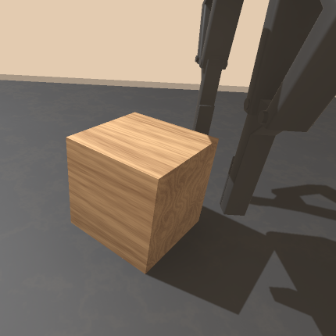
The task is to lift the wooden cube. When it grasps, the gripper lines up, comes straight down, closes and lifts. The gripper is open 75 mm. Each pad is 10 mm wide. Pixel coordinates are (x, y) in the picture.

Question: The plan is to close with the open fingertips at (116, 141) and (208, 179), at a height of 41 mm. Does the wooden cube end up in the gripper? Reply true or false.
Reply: true
